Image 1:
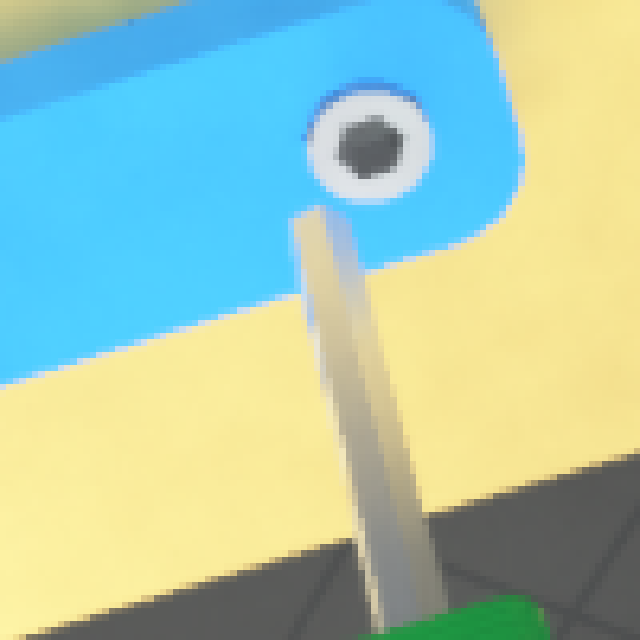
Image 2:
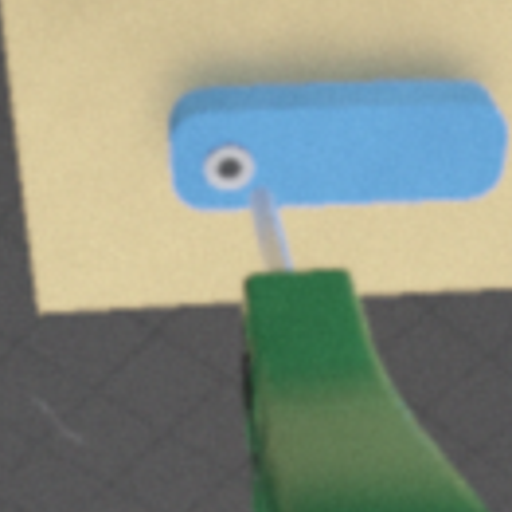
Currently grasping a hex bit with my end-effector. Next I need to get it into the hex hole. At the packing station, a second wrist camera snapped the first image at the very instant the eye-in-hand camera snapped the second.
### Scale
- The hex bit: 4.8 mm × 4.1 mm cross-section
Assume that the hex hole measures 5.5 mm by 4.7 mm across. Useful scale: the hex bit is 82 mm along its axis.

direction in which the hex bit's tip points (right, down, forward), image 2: [-0.04, -0.52, 0.85]
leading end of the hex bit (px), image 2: (261, 196)
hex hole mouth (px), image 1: (370, 147)
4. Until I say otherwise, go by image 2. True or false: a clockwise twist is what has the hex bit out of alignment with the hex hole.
False
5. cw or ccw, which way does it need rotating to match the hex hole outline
cw
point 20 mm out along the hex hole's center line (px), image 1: (401, 272)
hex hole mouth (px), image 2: (229, 169)
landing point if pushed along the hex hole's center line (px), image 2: (255, 168)
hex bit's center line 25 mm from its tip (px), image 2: (275, 257)
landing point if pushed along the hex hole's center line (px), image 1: (305, 166)
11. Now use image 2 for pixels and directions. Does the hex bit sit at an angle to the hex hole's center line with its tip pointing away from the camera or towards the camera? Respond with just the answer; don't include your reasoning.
away
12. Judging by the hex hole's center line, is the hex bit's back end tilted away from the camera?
no
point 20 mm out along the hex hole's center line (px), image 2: (238, 225)
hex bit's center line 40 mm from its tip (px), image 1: (407, 601)
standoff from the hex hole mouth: 10.4 mm
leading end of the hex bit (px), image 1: (318, 229)
